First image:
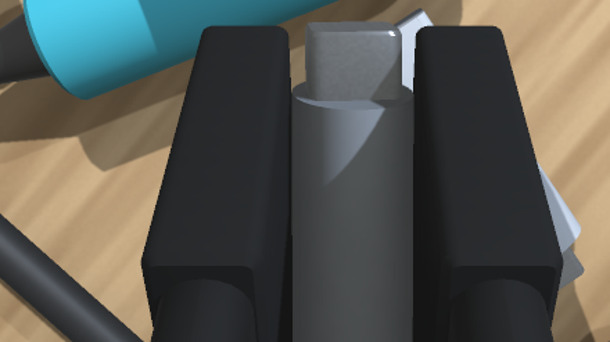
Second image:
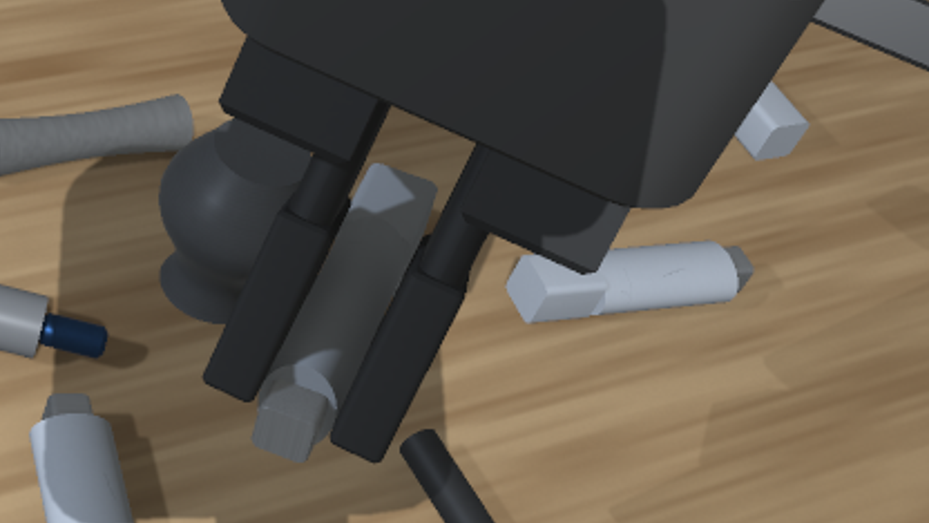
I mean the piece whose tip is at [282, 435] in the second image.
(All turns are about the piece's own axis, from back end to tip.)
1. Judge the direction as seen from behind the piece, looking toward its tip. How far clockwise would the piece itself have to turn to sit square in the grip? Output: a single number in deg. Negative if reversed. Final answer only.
-7
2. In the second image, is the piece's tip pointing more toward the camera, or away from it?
Toward
